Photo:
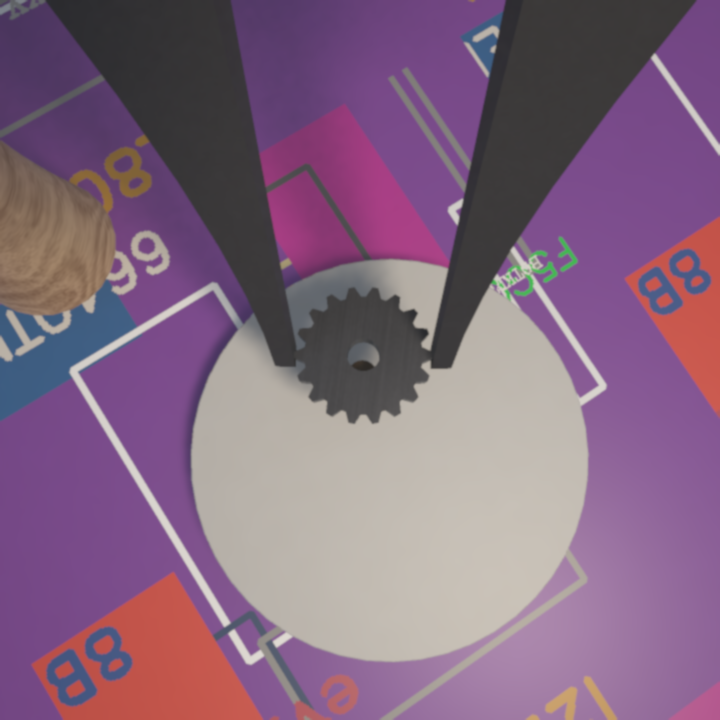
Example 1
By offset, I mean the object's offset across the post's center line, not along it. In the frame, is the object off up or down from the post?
up

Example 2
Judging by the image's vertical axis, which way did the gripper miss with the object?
Up

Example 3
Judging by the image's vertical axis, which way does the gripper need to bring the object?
Down
